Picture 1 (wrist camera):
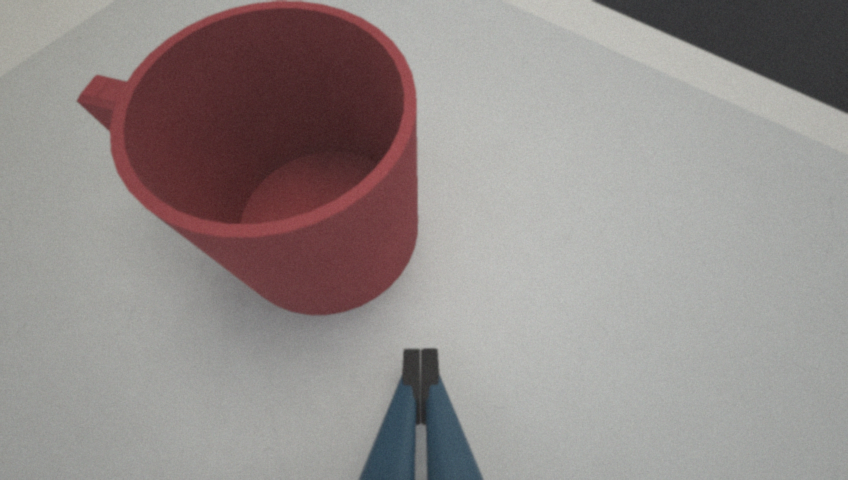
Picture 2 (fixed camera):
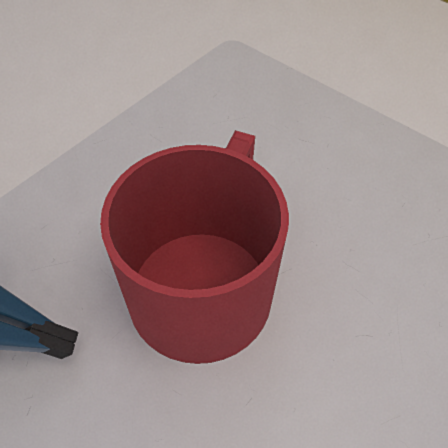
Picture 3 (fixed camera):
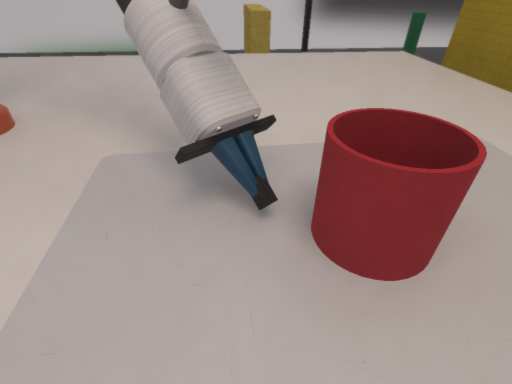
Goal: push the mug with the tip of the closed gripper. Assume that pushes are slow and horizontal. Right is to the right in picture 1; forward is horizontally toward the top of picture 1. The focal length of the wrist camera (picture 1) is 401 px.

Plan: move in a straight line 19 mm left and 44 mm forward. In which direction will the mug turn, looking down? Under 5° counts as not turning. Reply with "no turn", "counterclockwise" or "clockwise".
counterclockwise

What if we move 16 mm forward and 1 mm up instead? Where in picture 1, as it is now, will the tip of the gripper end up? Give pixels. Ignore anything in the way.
(420, 317)
